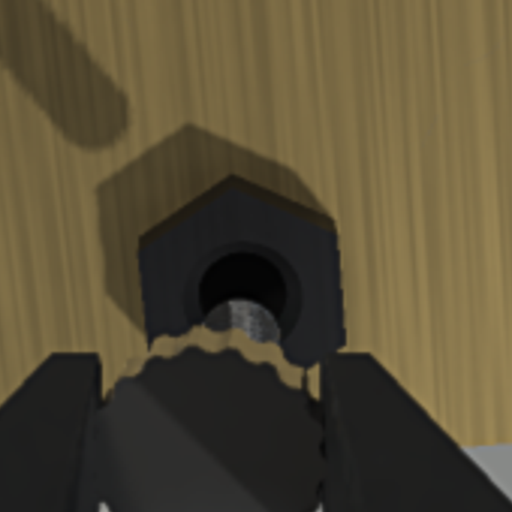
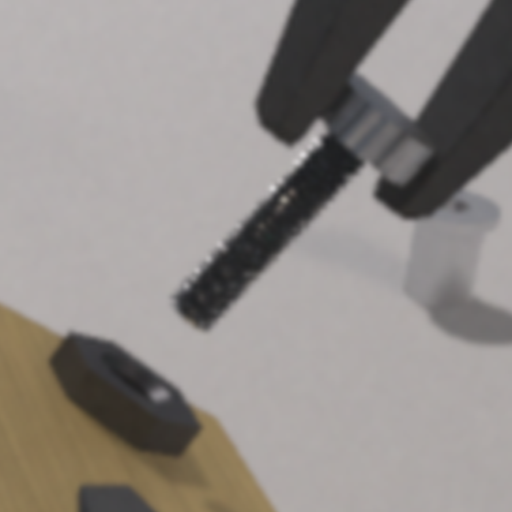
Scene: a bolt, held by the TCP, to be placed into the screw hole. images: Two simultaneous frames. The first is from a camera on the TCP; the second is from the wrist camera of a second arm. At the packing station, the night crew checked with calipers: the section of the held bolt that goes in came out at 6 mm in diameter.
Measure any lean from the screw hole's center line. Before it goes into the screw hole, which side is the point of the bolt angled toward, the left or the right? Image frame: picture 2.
It's angled toward the left.
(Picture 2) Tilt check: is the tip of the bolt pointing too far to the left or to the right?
left
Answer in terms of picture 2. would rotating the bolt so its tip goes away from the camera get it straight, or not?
no
